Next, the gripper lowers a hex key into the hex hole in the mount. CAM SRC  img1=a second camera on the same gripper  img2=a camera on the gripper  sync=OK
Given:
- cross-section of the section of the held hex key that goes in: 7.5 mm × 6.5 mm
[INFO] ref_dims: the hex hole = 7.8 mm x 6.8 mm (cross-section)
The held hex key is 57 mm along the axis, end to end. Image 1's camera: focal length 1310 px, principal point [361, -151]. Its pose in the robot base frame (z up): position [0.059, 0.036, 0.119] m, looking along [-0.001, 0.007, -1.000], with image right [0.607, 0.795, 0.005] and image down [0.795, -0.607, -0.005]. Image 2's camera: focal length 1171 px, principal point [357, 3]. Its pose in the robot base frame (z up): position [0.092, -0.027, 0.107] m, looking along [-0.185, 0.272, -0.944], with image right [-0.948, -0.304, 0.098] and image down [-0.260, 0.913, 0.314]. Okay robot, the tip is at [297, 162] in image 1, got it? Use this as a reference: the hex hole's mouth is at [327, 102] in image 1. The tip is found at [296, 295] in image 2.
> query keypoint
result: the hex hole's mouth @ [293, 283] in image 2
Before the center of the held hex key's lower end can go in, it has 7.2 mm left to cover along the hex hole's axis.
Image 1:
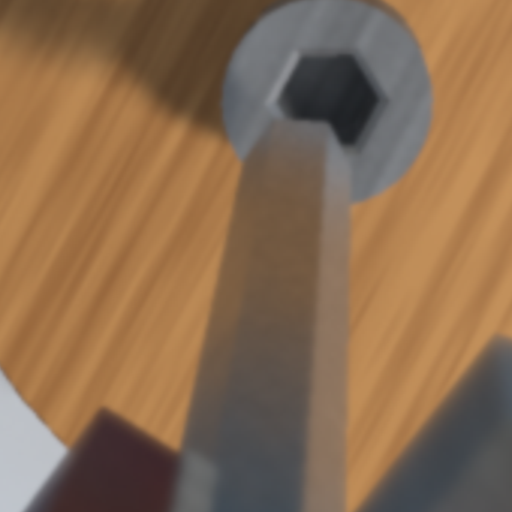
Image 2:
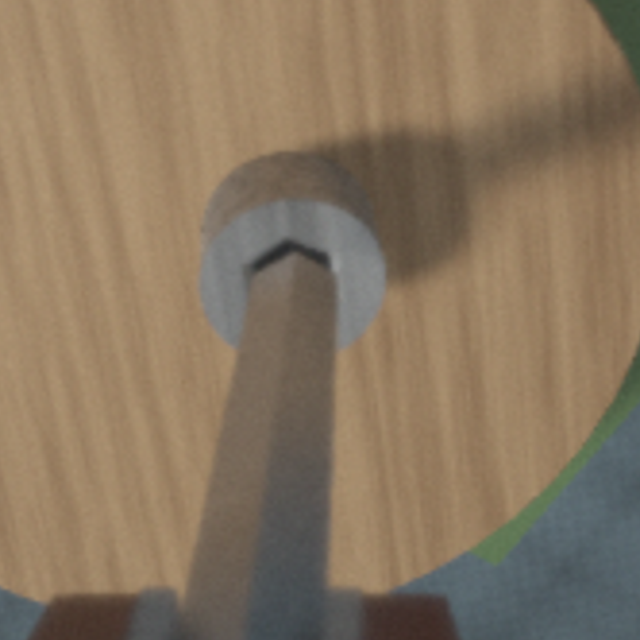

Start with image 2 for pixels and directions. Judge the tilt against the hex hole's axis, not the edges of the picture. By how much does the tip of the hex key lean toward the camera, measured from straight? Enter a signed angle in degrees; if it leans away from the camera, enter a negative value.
-9°
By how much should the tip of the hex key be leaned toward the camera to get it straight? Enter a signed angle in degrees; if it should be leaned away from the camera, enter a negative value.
9°
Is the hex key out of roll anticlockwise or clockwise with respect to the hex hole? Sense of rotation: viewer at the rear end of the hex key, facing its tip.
clockwise
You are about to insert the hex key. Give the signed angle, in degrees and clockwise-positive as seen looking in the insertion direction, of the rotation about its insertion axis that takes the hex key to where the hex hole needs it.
-6°
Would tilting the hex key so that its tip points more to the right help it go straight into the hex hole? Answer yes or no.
no
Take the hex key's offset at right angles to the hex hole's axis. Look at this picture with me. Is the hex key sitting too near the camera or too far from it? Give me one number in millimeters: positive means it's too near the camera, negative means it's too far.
+3.4 mm
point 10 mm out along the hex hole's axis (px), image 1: [324, 130]
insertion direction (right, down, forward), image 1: [0.00, 0.00, 1.00]
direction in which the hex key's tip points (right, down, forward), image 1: [0.00, -0.17, 0.99]
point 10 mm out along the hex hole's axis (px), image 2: [299, 355]
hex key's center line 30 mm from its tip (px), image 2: [266, 538]
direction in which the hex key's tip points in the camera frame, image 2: [0.00, -0.17, 0.99]
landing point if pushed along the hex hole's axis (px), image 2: [292, 247]
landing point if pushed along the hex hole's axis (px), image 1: [301, 139]
